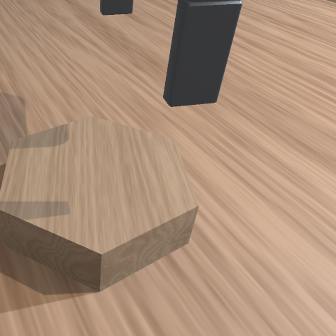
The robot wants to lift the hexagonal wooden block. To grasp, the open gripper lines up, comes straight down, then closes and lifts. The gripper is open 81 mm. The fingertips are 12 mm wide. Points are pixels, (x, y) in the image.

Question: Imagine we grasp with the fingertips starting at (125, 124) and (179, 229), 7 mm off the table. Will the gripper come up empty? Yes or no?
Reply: Yes
